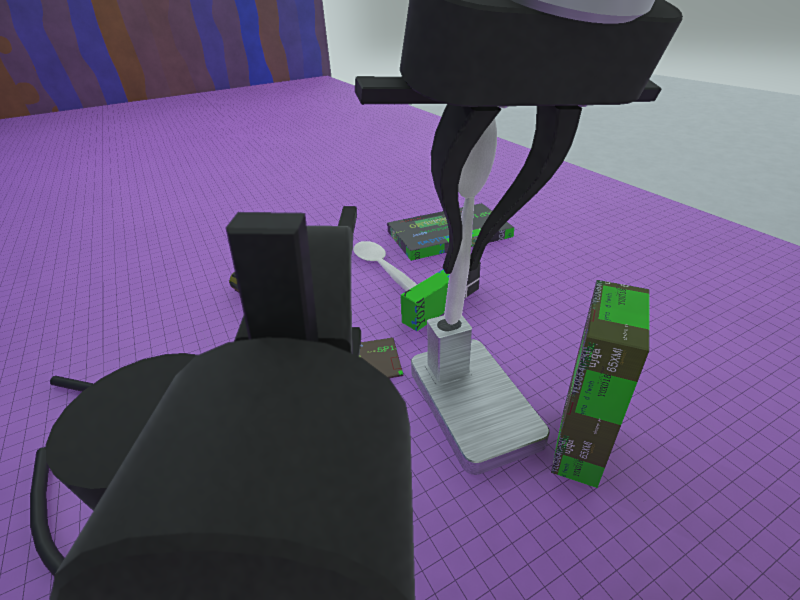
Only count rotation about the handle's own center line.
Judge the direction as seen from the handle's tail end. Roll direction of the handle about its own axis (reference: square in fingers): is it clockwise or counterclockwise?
counterclockwise
